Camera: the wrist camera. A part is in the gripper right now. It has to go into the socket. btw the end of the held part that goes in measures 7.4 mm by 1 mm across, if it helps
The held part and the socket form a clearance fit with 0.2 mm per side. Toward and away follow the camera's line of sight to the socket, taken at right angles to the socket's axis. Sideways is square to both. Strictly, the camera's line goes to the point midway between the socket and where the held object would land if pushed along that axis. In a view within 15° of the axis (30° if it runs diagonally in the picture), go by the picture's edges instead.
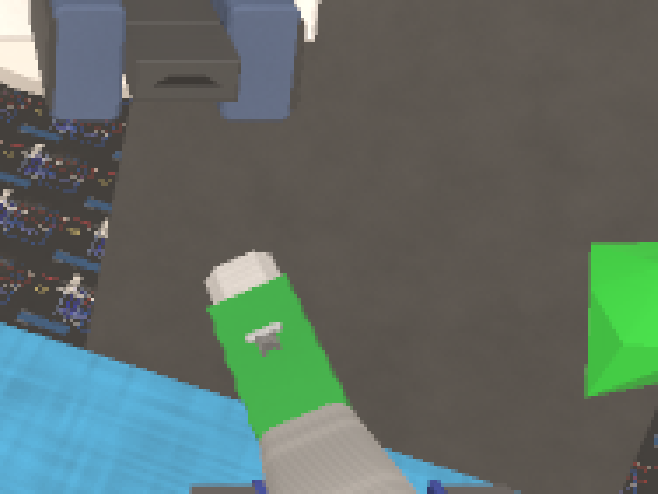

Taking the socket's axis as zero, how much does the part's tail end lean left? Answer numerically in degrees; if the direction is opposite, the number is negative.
-1
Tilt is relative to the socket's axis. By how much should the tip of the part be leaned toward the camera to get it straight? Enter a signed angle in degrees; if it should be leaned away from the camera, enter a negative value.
2°
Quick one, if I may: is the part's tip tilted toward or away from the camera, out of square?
Away
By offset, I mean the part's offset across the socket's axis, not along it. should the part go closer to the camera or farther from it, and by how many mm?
closer to the camera, 6 mm
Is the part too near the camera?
No
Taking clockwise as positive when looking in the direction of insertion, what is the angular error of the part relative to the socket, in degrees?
-27°
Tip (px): (235, 263)
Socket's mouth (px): (187, 81)
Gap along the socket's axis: 32 mm
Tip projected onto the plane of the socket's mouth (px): (184, 132)
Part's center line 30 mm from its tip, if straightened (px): (305, 441)
